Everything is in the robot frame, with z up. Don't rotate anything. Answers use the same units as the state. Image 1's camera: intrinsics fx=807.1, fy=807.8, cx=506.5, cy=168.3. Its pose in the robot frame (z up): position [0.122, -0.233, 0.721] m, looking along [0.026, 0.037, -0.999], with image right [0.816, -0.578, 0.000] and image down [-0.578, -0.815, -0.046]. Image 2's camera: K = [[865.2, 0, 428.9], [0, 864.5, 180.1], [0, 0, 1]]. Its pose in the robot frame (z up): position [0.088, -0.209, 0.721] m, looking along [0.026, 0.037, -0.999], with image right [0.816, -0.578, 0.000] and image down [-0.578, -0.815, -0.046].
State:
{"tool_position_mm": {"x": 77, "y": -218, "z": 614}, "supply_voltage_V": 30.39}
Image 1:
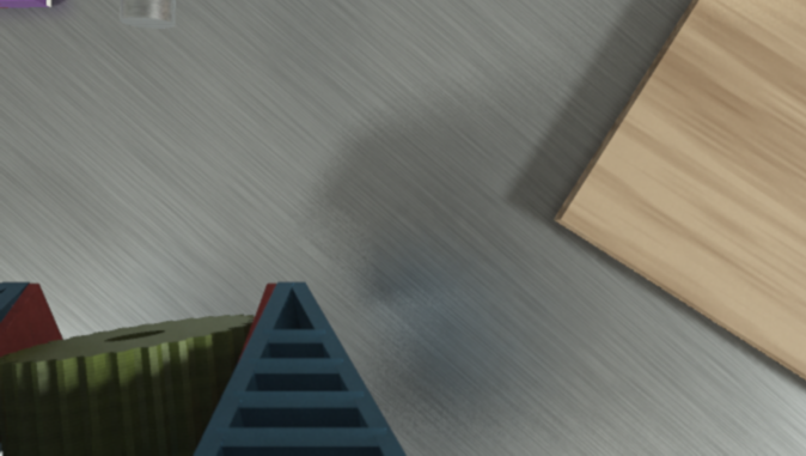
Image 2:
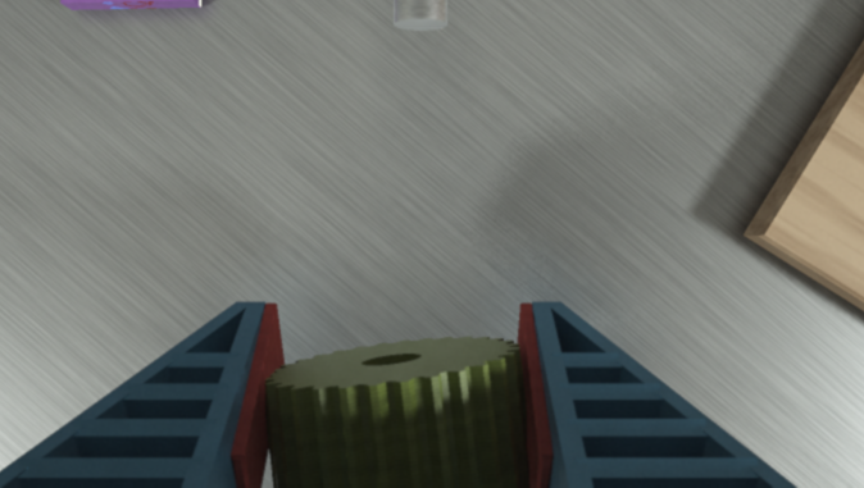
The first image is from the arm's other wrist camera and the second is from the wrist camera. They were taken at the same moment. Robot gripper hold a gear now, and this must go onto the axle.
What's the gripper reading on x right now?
77 mm
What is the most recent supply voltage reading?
30.39 V
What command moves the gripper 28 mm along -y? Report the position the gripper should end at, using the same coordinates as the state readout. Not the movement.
{"x": 77, "y": -246, "z": 614}
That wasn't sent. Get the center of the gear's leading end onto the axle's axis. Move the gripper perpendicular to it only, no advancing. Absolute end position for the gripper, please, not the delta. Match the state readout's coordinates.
{"x": 80, "y": -220, "z": 620}
